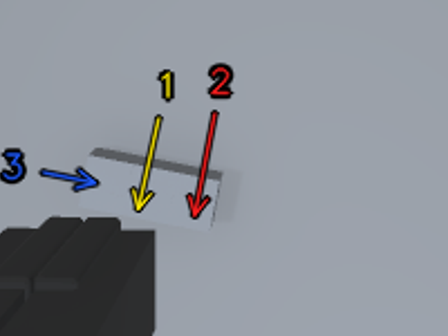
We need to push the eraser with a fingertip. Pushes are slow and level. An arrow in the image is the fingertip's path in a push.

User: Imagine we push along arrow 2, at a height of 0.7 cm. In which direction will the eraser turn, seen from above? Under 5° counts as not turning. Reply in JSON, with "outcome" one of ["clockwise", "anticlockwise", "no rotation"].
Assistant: {"outcome": "clockwise"}

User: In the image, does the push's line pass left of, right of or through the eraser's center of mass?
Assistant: Right of it
